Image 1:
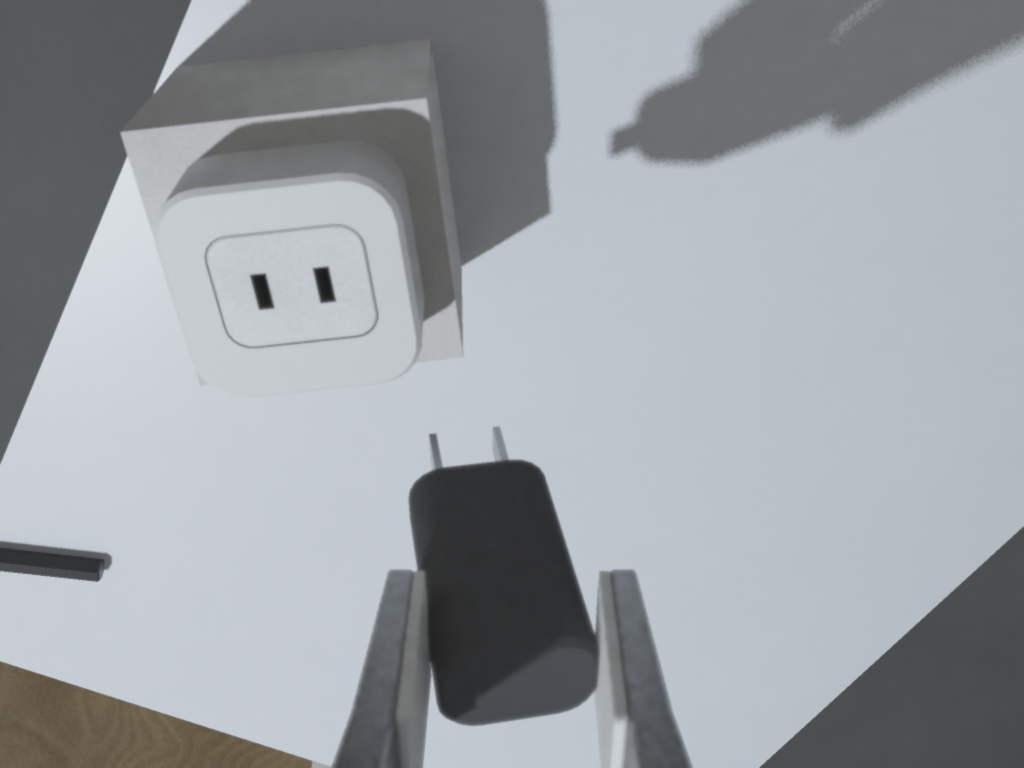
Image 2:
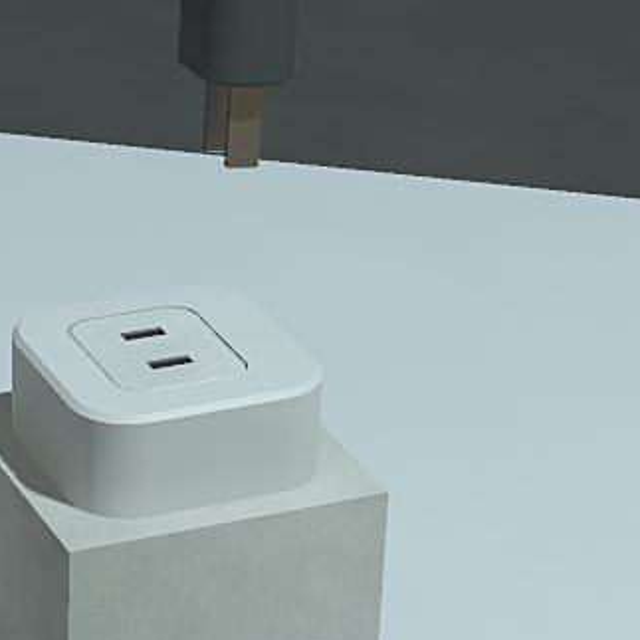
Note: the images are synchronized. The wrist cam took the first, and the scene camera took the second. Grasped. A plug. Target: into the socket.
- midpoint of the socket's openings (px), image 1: x=293, y=288
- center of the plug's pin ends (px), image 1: x=464, y=441
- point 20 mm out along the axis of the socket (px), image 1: x=279, y=337
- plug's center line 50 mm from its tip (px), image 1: x=509, y=637
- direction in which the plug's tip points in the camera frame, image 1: [-0.18, -0.59, 0.79]
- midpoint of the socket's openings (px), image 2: x=156, y=347
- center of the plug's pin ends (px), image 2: x=230, y=159
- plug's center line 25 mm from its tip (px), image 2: x=238, y=27
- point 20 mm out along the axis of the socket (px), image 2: x=158, y=246
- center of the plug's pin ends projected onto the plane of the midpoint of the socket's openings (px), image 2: x=227, y=259
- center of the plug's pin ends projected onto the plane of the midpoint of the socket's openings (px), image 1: x=463, y=386
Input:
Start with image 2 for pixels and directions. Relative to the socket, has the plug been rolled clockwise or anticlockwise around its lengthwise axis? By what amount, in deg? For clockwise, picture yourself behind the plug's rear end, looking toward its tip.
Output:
clockwise, 5.5°
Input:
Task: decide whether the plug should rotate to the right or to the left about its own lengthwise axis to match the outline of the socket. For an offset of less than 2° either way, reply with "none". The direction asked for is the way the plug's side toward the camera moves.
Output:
right
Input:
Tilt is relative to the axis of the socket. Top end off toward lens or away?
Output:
away
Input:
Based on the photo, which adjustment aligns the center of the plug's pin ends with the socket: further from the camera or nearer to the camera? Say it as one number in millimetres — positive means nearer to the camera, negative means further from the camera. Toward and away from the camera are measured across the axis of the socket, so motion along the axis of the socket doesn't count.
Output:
39.8
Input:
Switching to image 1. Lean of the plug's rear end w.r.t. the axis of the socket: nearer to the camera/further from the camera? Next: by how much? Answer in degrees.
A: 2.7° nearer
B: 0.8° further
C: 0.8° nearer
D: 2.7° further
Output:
D
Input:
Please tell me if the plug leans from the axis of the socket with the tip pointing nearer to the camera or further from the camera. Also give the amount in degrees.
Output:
nearer, 2.7°
